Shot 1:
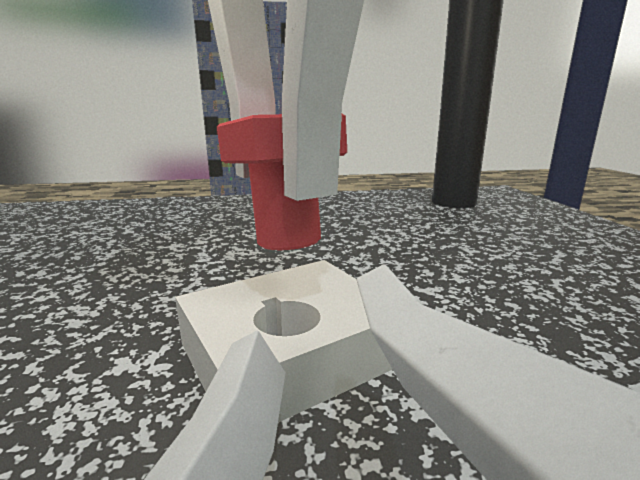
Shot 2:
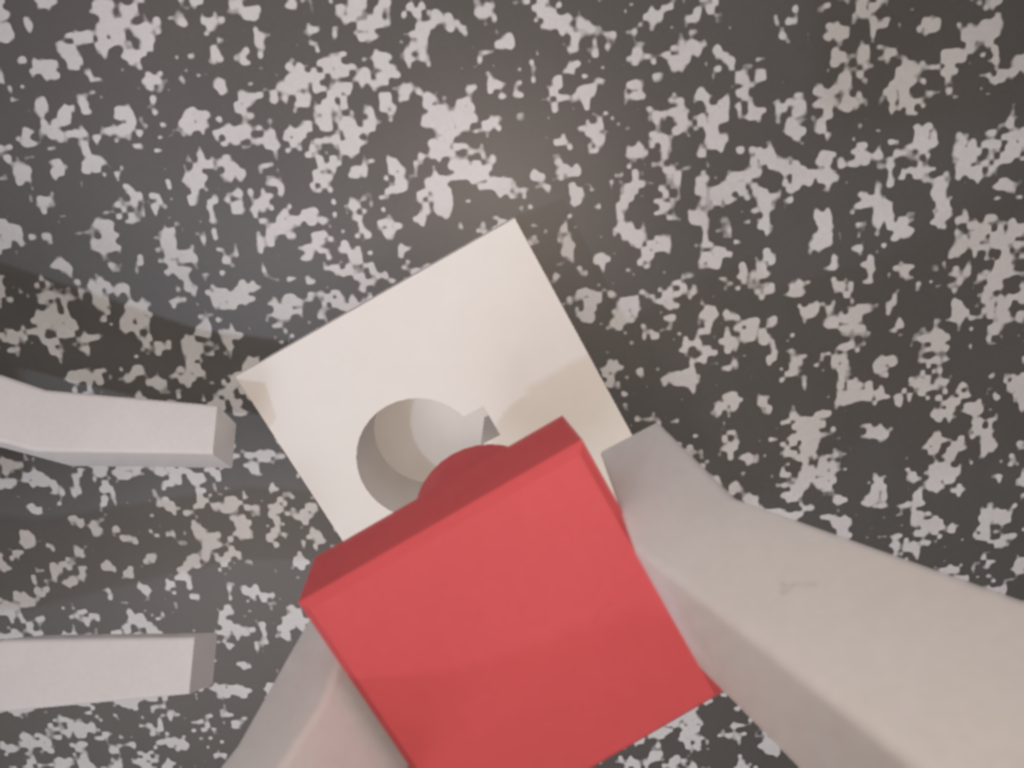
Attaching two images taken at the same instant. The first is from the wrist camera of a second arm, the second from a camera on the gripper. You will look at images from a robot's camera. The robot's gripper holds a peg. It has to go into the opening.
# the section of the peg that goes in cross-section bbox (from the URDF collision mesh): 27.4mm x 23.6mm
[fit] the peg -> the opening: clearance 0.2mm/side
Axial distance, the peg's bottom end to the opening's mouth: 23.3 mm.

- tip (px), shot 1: (289, 242)
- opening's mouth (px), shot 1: (287, 317)
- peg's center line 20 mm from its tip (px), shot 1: (284, 188)
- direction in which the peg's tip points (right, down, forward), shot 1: [0.07, 0.97, 0.24]
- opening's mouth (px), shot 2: (419, 459)
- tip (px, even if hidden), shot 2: (488, 513)
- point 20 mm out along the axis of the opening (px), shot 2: (405, 498)
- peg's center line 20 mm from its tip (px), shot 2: (499, 563)
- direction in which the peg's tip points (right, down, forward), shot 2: [-0.11, -0.17, 0.98]
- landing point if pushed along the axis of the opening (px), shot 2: (492, 465)
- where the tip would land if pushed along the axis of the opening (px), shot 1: (291, 298)
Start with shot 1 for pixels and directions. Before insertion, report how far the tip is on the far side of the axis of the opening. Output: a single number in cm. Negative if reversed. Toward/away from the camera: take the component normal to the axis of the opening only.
1.37
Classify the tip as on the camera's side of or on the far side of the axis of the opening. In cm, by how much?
1.37 cm to the far side
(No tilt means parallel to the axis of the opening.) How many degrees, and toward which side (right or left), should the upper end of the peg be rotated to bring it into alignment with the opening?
3° to the right
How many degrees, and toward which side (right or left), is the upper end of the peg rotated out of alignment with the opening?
3° to the left
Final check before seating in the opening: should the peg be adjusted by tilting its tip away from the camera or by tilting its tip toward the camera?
It should be adjusted by tilting its tip 6° away from the camera.
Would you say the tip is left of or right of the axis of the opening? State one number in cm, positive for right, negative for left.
0.18
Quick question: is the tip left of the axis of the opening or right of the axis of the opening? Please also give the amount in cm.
0.18 cm right
